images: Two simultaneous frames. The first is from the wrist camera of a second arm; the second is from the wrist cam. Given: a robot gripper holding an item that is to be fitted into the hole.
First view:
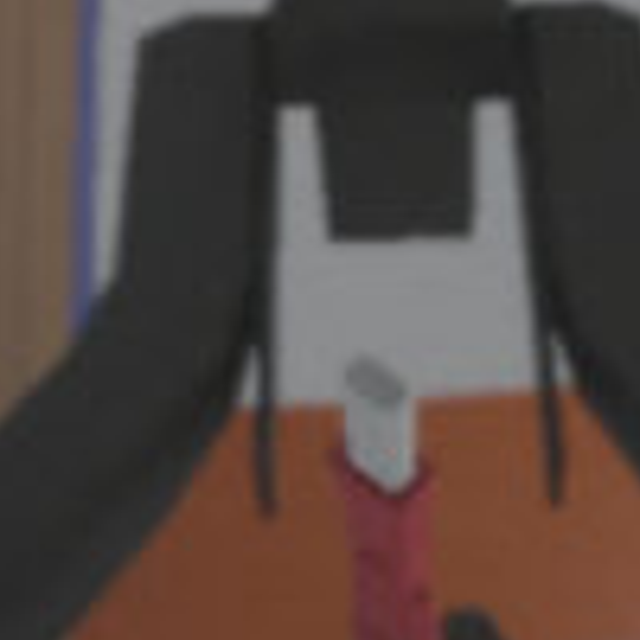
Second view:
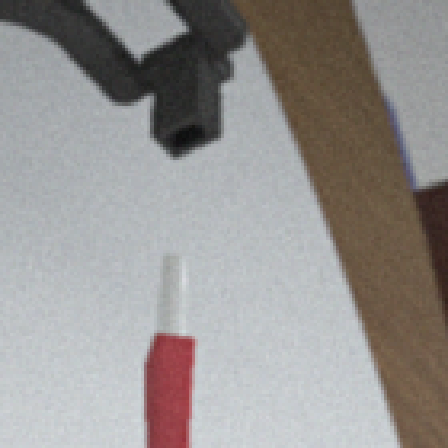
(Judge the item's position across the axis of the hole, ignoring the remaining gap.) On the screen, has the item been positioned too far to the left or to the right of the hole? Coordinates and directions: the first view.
It has been positioned too far to the left.

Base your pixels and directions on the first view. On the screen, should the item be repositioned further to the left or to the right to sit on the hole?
It should be repositioned further to the right.
